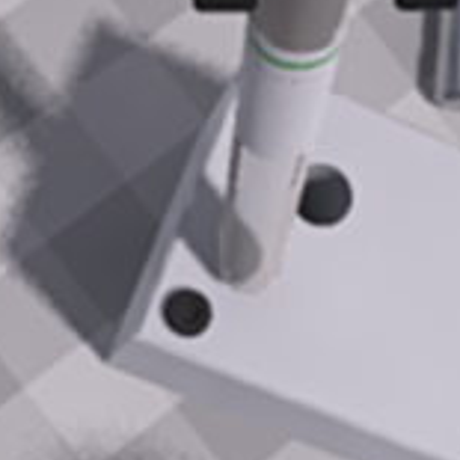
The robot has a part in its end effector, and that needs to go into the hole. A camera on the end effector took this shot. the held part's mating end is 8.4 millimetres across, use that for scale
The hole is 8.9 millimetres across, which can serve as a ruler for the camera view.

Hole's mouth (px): (321, 195)
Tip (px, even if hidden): (248, 264)
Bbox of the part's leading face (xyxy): [219, 237, 276, 292]
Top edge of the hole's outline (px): (321, 163)
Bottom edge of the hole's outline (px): (321, 227)
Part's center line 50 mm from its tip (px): (280, 102)
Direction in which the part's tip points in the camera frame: [-0.10, 0.28, 0.95]
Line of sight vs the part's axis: 18.6 degrees
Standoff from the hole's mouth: 3.3 mm
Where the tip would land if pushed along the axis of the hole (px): (243, 268)
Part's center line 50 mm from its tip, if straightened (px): (337, 190)
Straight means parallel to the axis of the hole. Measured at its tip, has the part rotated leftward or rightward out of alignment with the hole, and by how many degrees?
Rightward, 6.2°
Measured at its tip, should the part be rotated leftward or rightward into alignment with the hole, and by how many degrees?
Leftward, 6.2°
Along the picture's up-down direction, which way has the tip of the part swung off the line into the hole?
Downward
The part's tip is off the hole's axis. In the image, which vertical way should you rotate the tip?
Up
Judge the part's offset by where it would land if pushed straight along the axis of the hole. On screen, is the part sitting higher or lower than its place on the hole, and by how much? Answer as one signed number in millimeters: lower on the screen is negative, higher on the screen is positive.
-10.4 mm
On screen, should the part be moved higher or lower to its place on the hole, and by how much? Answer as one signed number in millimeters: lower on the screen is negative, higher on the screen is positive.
+10.4 mm
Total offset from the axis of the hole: 14.9 mm
